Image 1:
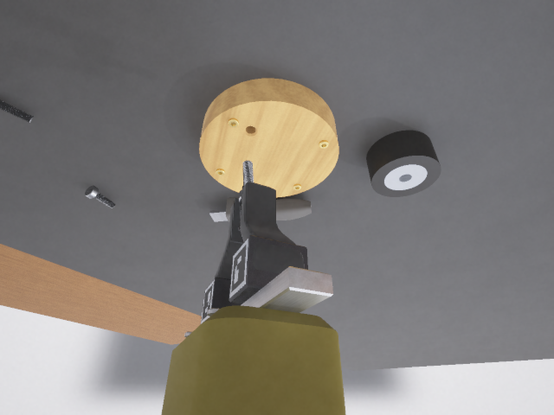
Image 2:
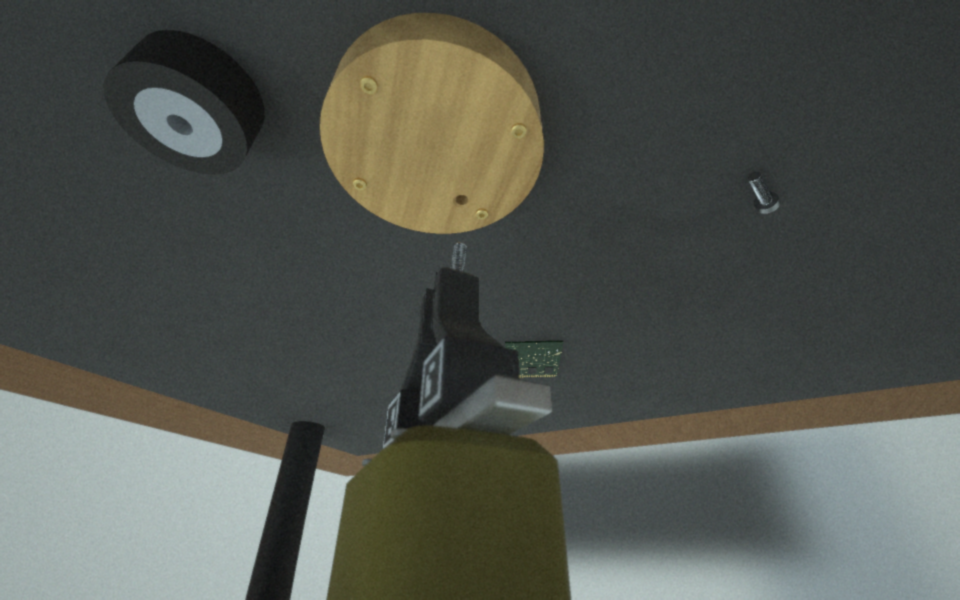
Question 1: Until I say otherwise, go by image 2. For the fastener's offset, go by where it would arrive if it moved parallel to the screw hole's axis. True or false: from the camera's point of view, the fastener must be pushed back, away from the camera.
False
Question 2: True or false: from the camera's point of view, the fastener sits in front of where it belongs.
False
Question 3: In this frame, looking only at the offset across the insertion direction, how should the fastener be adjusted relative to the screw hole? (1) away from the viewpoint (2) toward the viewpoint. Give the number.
2
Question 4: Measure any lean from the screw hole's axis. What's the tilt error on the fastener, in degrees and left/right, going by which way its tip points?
5° right
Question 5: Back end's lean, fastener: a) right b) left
b
